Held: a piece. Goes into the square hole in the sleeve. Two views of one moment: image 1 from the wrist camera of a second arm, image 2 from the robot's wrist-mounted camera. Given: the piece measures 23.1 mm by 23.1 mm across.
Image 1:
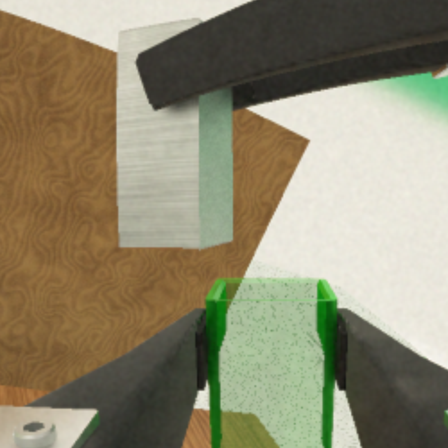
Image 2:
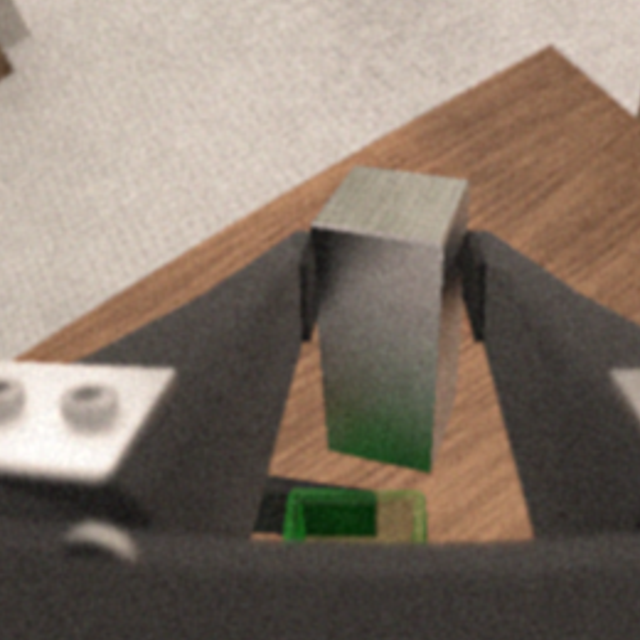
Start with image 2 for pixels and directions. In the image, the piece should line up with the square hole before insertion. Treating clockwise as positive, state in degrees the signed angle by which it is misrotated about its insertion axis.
+16°
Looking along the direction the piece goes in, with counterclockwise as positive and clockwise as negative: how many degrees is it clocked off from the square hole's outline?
-16°
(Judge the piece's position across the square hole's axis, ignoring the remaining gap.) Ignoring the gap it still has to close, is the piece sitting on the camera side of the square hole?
No
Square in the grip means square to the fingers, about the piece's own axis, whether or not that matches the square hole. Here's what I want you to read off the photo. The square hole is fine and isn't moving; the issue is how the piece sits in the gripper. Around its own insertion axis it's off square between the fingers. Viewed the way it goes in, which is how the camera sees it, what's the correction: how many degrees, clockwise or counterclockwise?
16 degrees counterclockwise
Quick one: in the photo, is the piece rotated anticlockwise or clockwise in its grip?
It's rotated clockwise in its grip.
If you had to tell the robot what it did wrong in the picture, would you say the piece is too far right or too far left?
I'd say it's too far right.
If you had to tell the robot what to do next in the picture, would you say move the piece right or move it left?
I'd say move it left.
